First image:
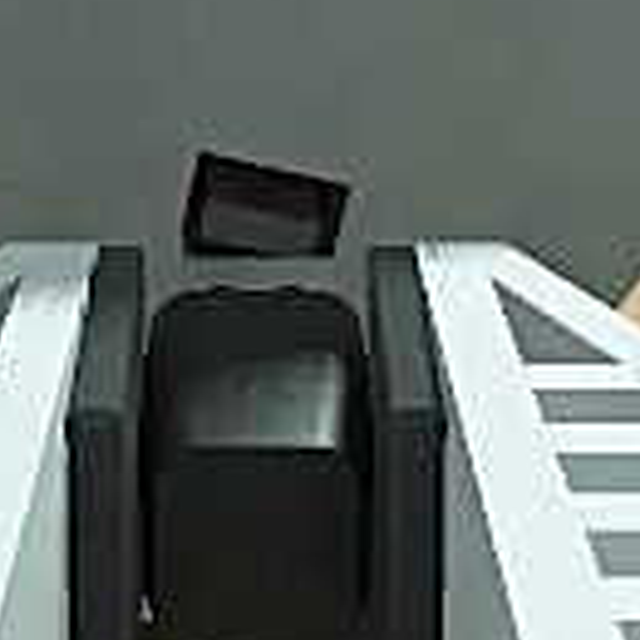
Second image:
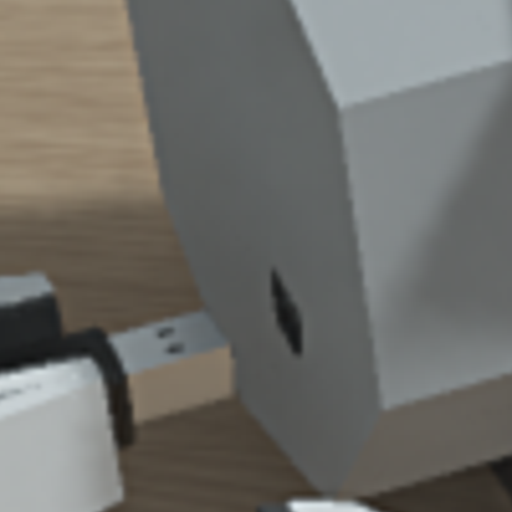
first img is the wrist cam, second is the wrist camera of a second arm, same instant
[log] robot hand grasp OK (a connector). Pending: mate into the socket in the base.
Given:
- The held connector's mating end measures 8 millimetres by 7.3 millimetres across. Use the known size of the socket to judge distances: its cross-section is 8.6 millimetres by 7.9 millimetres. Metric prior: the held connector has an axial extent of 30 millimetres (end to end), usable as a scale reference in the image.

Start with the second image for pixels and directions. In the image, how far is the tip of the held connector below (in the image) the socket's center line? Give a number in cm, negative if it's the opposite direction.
0.2

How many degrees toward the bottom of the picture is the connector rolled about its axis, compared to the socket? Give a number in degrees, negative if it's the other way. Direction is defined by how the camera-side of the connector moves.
-13

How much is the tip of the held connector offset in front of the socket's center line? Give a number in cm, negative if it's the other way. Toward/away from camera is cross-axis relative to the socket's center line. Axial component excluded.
-0.2

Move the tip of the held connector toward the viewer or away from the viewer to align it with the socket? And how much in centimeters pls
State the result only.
toward, 0.2 cm

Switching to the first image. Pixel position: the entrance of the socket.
(258, 235)

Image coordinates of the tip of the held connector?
(255, 323)

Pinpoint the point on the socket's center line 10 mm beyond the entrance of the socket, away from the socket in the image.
(259, 290)

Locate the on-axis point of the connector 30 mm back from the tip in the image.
(255, 551)

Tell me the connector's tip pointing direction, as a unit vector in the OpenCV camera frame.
[0.00, -0.22, 0.98]

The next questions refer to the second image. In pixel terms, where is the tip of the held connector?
(223, 354)

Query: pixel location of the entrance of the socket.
(287, 316)

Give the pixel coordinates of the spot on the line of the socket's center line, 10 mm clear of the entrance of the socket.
(200, 341)

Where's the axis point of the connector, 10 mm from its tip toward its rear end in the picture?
(136, 379)

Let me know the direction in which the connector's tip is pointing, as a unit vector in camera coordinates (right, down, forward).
[0.96, -0.27, 0.06]

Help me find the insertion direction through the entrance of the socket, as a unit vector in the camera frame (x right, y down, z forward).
[0.96, -0.27, 0.06]

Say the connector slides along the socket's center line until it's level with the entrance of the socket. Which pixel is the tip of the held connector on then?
(288, 335)

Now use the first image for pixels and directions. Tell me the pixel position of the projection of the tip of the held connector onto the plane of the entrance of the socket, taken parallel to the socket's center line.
(255, 279)
